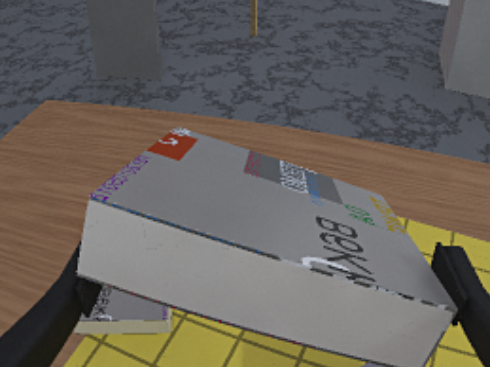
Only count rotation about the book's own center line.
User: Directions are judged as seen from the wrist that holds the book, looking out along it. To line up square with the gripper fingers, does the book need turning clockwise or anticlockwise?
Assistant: anticlockwise
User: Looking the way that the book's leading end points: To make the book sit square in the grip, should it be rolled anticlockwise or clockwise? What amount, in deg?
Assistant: anticlockwise, 17°
